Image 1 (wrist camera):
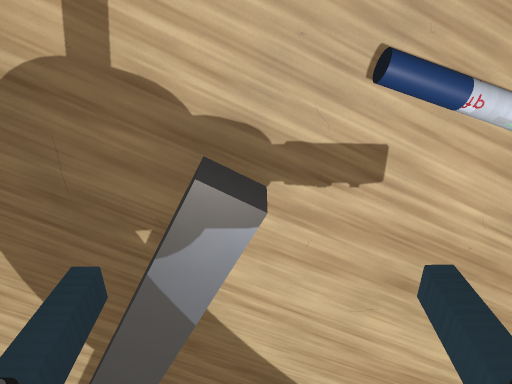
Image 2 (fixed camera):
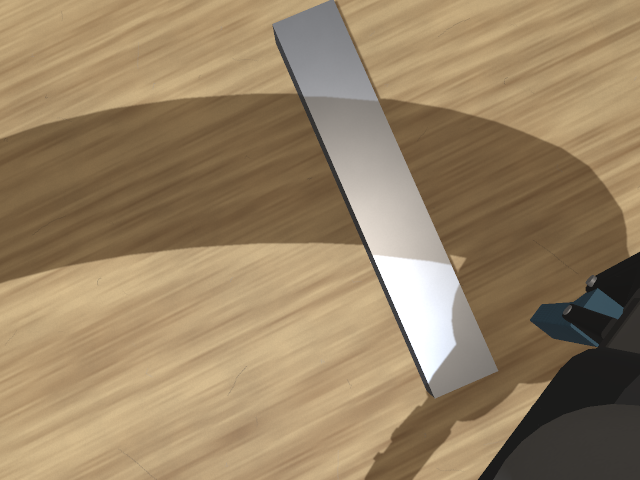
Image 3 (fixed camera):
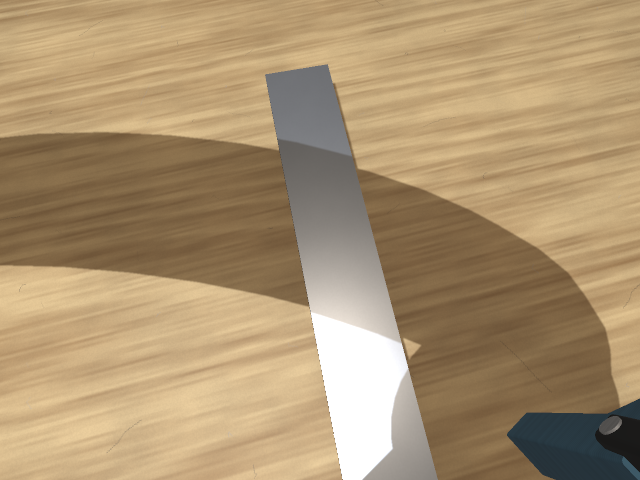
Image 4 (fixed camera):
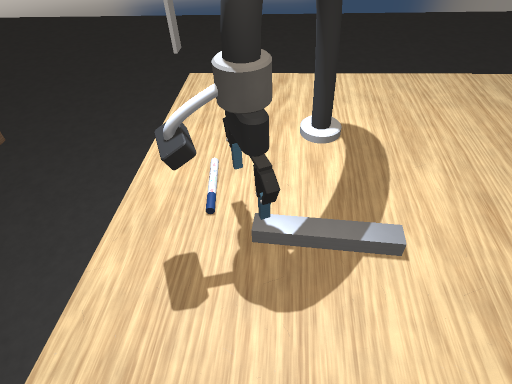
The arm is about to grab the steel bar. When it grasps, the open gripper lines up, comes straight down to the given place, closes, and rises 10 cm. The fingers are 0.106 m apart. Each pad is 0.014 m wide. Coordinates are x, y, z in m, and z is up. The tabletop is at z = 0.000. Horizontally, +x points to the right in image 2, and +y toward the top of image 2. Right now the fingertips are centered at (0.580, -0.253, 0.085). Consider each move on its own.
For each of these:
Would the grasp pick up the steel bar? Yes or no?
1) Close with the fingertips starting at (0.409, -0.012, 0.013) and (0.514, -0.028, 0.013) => No
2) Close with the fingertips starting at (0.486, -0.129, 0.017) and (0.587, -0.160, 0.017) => No
